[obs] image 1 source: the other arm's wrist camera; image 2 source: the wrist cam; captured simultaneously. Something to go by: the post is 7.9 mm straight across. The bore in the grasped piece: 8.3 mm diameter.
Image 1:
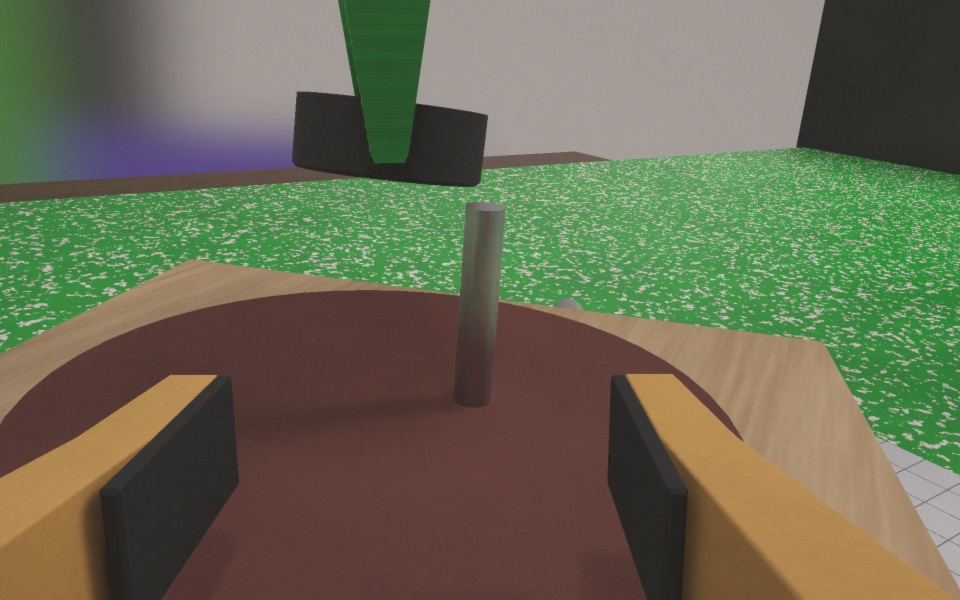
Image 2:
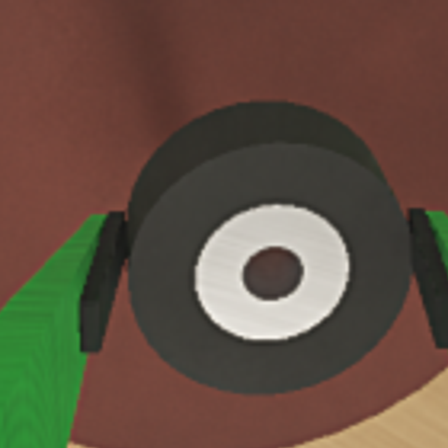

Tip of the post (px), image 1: [485, 206]
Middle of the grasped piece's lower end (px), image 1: [387, 175]
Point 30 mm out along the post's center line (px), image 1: [497, 44]
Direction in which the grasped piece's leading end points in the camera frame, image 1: [-0.12, 0.97, 0.19]
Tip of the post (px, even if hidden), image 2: [173, 324]
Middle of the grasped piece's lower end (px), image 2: [258, 219]
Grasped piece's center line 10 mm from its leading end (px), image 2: [268, 257]
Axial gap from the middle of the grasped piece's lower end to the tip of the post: 2.9 mm
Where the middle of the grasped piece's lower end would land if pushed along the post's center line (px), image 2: [258, 211]
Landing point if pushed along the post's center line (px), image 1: [386, 189]

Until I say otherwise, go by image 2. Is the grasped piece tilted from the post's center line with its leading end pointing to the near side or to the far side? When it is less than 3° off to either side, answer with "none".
Near side

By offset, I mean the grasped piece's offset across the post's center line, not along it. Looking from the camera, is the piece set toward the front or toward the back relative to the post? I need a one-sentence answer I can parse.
It is set toward the front.

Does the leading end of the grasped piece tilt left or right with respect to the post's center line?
Left

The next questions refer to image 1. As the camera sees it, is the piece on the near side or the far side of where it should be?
the far side

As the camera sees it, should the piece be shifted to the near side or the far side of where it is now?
the near side
